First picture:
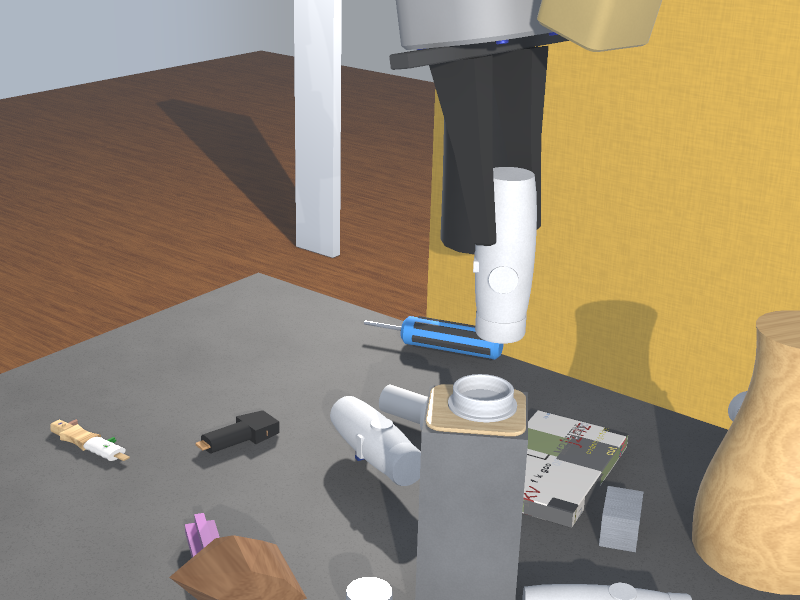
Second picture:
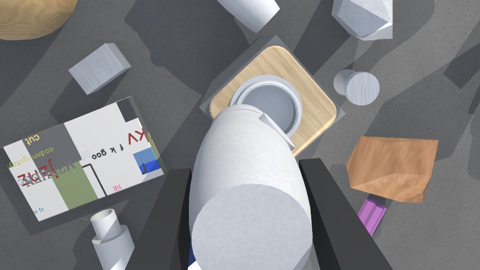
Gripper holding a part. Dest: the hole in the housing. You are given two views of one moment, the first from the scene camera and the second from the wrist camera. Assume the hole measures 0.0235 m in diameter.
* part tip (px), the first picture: [500, 333]
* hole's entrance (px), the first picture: [483, 387]
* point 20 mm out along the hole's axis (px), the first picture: [486, 347]
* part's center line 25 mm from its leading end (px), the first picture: [503, 282]
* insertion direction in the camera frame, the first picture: [-0.03, 0.92, 0.39]
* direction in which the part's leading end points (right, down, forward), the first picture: [-0.02, 0.92, 0.39]
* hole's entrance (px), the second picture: [267, 115]
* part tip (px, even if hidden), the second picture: [241, 134]
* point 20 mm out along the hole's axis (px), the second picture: [272, 126]
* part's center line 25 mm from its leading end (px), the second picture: [243, 155]
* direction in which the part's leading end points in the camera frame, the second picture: [-0.02, -0.24, 0.97]
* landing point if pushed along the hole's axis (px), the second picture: [240, 121]
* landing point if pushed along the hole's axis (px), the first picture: [497, 378]

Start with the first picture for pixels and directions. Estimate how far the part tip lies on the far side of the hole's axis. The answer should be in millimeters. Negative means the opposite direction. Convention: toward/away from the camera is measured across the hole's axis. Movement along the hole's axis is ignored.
10.1

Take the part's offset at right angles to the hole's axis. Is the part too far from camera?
Yes

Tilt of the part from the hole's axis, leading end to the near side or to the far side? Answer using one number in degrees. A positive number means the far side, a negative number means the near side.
0

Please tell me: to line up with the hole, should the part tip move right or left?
left

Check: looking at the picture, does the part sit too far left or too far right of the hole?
Too far right

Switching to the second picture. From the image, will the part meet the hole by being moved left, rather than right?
No
